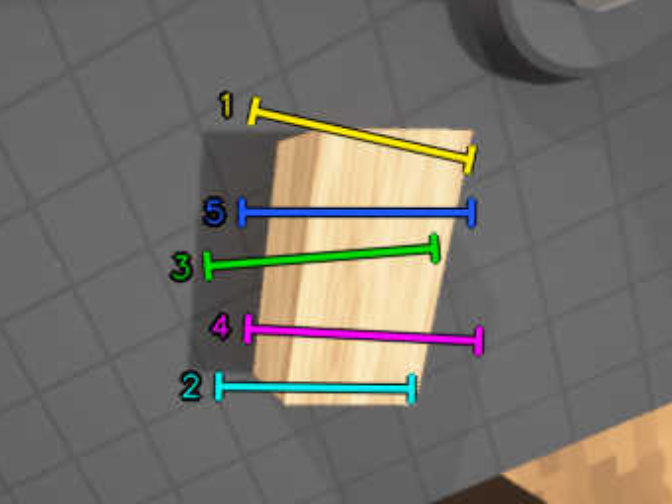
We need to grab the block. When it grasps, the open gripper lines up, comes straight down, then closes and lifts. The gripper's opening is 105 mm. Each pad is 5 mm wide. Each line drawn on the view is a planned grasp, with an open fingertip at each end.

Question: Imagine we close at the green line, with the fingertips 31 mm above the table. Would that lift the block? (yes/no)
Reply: yes
